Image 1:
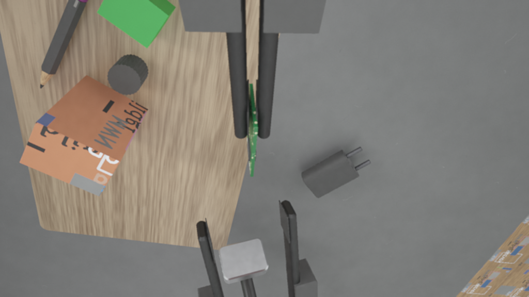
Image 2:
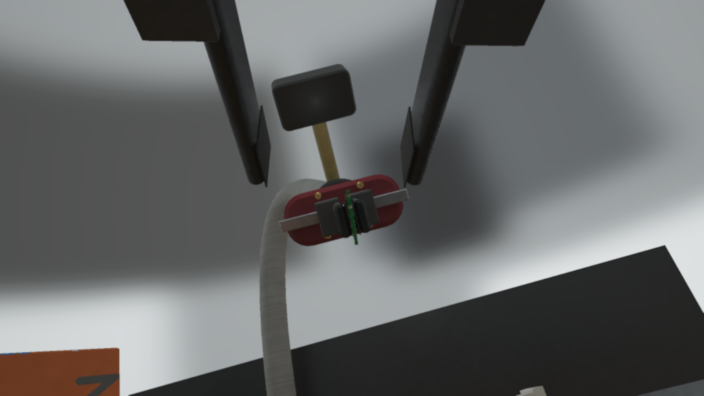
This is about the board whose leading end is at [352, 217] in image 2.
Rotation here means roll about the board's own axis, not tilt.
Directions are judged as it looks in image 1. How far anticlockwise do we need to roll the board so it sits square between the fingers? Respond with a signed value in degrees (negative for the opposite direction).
-5
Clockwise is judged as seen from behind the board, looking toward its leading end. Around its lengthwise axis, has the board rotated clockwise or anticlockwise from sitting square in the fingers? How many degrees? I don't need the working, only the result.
5° anticlockwise
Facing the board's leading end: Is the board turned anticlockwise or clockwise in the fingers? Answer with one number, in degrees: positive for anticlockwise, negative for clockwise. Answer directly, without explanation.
-5
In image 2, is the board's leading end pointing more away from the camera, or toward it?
Toward
